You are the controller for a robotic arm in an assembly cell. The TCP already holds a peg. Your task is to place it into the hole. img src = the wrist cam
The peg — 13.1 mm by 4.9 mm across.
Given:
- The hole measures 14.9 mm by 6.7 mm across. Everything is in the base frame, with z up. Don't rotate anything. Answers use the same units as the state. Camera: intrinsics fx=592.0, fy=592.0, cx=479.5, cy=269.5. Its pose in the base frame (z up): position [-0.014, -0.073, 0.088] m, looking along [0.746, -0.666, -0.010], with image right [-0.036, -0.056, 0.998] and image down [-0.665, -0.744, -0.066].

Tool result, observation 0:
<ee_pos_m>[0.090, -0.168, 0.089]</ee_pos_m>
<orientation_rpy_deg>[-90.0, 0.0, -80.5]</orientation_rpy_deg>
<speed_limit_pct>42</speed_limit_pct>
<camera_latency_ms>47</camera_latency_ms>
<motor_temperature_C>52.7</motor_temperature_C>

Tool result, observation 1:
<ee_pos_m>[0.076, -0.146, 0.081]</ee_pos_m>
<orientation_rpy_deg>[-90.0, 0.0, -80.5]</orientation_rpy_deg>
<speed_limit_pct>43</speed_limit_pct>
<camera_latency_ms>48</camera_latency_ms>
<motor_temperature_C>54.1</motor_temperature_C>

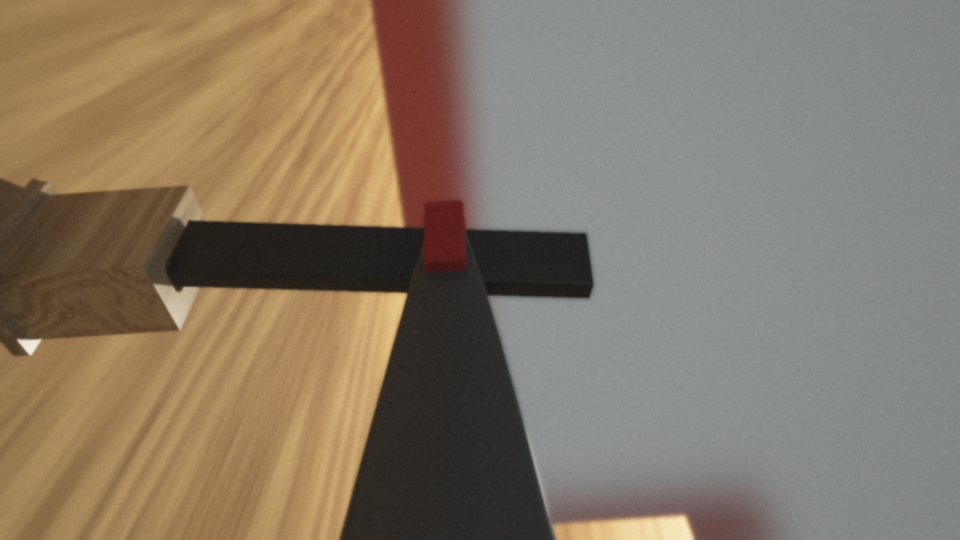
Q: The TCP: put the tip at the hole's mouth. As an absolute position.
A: [0.077, -0.148, 0.080]
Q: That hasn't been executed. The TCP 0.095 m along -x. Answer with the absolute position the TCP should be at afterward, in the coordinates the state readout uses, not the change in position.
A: [-0.019, -0.146, 0.081]
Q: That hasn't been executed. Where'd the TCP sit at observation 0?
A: [0.090, -0.168, 0.089]
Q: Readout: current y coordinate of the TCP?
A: -0.146
